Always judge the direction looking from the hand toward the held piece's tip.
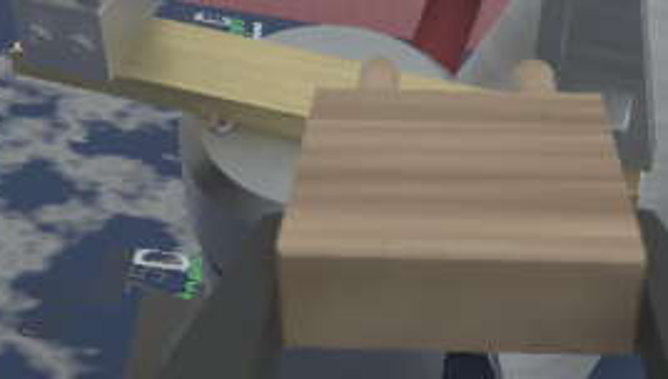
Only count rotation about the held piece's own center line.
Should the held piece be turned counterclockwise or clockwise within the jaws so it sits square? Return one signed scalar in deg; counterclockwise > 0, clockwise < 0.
+2
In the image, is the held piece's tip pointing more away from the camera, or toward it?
Away
